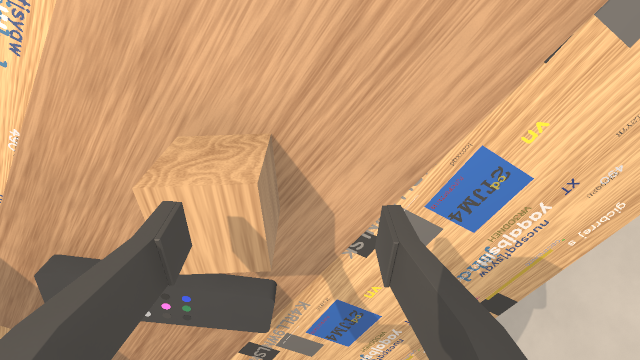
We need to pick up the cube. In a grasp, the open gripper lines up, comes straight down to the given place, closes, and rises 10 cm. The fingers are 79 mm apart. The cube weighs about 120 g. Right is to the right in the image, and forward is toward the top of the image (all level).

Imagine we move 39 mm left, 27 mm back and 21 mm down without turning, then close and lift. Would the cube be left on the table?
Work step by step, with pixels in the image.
Open fingertips: (135, 240) and (290, 242)
Their height above the table: 62 mm
Way in: clear.
Between the pads: nothing. They close 3 mm short of it.
Answer: Yes.

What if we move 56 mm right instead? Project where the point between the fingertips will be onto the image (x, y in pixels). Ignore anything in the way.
(416, 224)

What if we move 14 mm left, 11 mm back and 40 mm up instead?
(235, 332)
